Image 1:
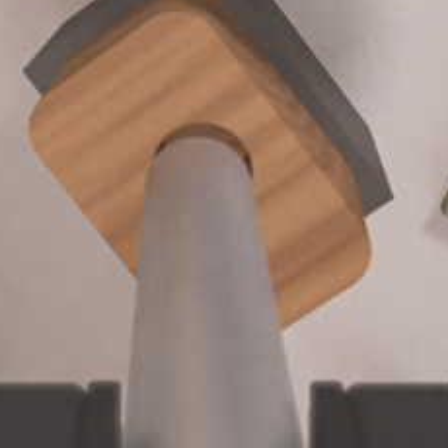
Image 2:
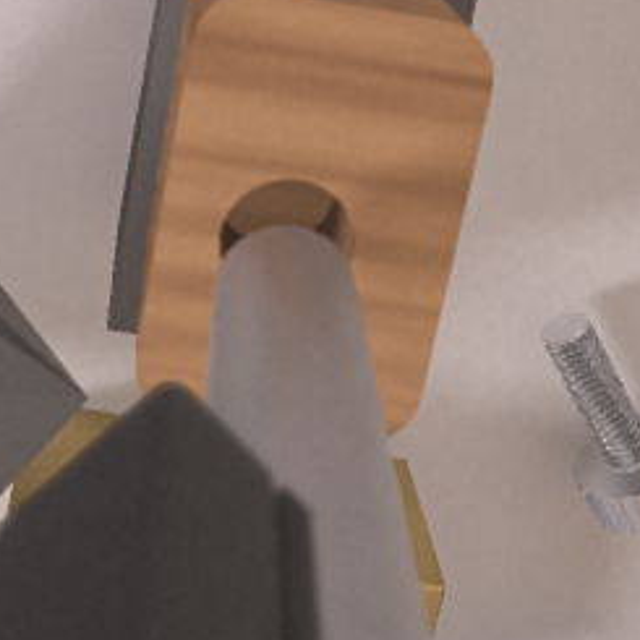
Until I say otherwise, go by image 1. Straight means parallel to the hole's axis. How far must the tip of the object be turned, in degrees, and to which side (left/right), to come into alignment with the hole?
4.4 degrees, right

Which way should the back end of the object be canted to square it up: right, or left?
It should be canted left.

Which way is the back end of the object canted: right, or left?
It's canted right.

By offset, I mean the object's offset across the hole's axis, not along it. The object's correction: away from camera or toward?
Away from the camera.

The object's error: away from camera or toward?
Toward the camera.
